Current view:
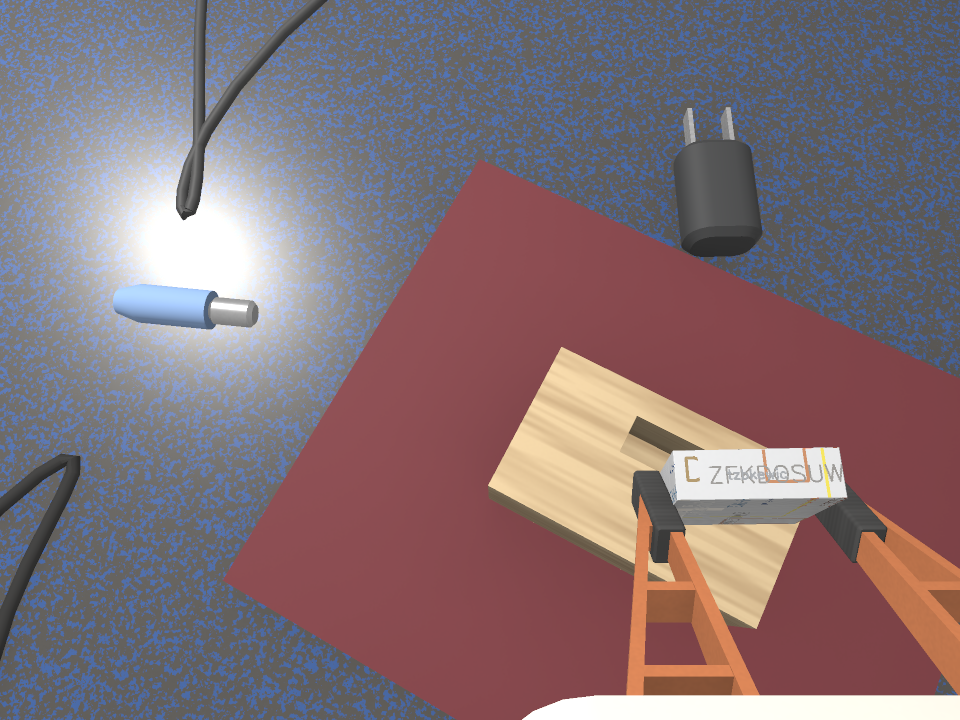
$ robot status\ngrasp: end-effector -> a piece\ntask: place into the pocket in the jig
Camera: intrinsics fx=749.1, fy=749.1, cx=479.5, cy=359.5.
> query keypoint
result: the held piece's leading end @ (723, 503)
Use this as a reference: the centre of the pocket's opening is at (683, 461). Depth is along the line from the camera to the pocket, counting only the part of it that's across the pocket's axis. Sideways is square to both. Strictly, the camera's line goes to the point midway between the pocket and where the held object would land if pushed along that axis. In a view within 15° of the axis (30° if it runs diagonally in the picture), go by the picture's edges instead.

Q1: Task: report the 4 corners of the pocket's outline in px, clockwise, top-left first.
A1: (636, 415), (748, 471), (732, 509), (619, 451)
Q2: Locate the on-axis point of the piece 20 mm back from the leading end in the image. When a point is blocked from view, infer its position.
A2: (743, 486)
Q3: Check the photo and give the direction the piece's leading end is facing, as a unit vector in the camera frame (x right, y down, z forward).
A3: [0.11, 0.35, 0.93]
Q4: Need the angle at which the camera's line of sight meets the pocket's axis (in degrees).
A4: 17.0 degrees
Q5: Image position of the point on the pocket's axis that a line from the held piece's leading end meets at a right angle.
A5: (707, 444)
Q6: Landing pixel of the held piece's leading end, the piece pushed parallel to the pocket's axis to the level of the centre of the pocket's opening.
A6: (696, 514)
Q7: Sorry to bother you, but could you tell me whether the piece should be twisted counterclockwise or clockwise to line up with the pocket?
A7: Clockwise
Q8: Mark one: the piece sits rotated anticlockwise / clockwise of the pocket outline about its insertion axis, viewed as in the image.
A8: anticlockwise
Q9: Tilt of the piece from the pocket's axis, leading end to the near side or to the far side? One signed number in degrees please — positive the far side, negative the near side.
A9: 3.0
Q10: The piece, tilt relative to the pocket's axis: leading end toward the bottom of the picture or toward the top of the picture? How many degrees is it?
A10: Down, 4.8 degrees
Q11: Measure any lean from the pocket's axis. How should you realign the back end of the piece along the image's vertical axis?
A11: Tilt it down
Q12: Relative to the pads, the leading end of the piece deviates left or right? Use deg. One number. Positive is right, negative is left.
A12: 6.0
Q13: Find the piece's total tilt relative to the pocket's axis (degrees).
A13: 5.7 degrees
